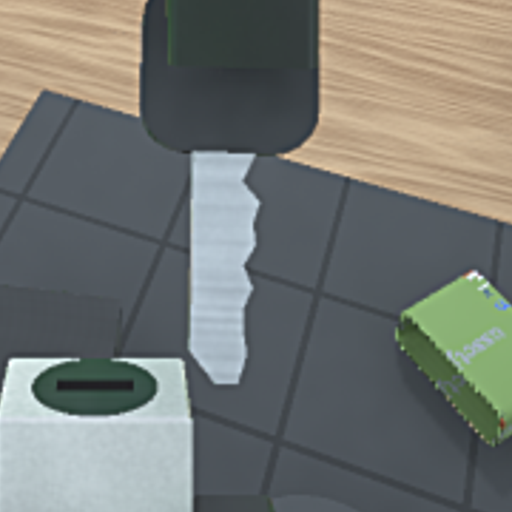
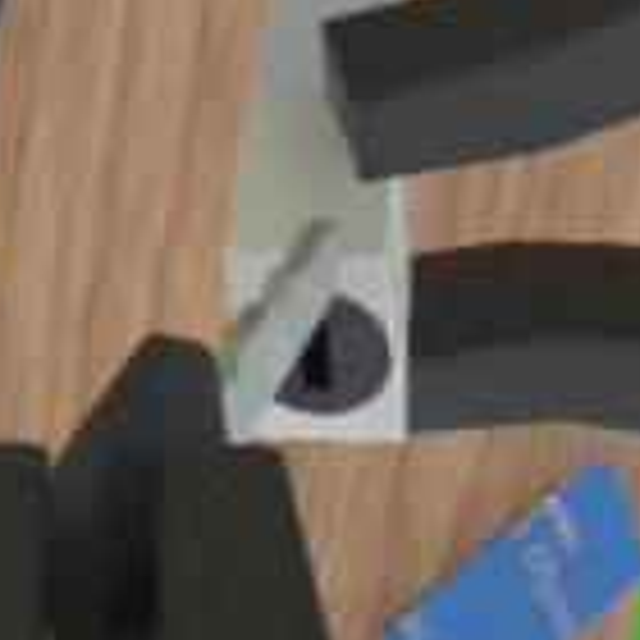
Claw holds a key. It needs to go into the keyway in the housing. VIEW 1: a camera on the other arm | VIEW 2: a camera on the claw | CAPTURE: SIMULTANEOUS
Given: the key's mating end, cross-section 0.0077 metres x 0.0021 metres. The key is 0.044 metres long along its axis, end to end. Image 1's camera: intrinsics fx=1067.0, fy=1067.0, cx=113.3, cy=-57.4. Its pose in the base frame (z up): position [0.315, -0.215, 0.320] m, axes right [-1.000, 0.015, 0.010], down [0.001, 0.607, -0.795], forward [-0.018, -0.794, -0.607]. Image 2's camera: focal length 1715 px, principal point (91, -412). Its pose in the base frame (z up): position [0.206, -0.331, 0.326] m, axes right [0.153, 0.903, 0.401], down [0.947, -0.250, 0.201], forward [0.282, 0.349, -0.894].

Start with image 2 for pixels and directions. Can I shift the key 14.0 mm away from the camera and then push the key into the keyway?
Not yet. Tilt the key's back end 19° right, pivoting on its tip. Then make that move, and push it straight in.
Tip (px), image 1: (225, 382)
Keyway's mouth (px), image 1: (94, 385)
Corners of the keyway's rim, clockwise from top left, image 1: (57, 380), (133, 380), (133, 391), (55, 391)
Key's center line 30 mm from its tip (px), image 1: (228, 97)
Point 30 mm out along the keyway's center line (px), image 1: (94, 110)
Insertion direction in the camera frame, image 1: [0.00, 1.00, 0.05]
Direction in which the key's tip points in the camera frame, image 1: [-0.04, 0.96, -0.27]
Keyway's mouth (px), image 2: (313, 352)
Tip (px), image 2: (329, 233)
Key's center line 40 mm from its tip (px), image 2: (100, 592)
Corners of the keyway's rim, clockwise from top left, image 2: (293, 312), (324, 313), (333, 390), (303, 389)
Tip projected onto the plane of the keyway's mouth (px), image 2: (330, 220)
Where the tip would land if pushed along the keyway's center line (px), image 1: (225, 398)
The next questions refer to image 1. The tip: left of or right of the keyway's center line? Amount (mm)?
Right, 13.9 mm
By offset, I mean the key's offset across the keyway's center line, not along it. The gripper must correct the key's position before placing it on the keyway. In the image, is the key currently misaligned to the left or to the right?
To the right
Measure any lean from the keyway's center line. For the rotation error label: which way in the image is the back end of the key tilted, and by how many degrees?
Right, 2°
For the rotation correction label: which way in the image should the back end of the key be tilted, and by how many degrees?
Left, 2°
